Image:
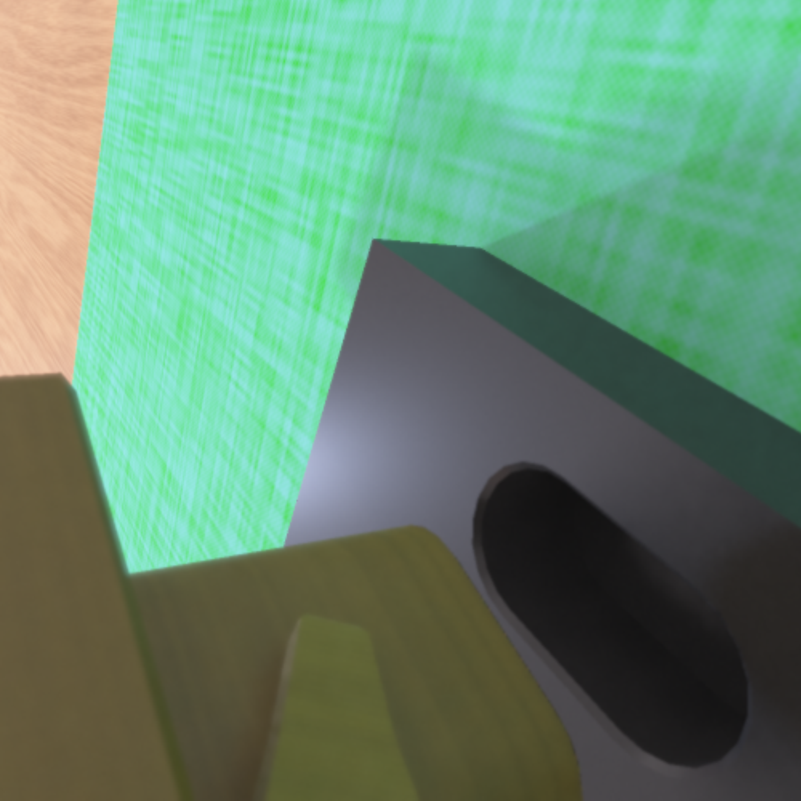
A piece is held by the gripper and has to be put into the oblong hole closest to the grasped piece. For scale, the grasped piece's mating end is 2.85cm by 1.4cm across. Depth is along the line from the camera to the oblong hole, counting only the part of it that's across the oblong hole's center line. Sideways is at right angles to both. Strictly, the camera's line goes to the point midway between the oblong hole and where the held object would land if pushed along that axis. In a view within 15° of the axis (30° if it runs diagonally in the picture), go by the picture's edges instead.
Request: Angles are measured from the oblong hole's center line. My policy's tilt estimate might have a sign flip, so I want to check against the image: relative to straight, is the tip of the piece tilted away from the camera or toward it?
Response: The tip is tilted toward the camera.
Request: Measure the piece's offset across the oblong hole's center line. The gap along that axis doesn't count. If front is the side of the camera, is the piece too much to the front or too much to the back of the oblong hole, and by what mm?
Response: Too much to the back, 4.1 mm.
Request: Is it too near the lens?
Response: No
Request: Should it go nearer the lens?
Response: Yes
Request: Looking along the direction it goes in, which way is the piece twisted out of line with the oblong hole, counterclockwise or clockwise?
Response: It's twisted 12° clockwise out of line.
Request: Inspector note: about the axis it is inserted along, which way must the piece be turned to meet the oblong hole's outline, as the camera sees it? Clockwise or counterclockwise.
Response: counterclockwise
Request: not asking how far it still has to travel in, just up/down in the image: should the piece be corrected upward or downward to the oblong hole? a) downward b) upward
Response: b
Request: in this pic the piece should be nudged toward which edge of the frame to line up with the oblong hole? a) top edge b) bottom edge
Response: a
